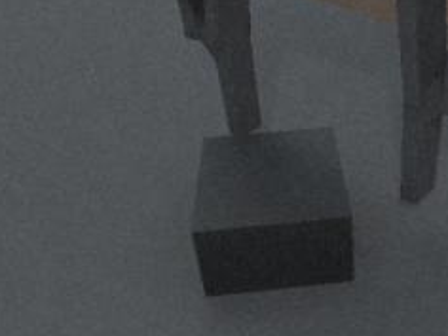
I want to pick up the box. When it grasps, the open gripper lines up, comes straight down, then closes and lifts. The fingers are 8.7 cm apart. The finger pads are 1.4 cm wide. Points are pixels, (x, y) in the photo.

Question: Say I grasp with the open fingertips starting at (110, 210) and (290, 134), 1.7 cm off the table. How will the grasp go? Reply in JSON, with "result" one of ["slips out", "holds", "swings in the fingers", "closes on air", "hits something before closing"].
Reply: {"result": "slips out"}
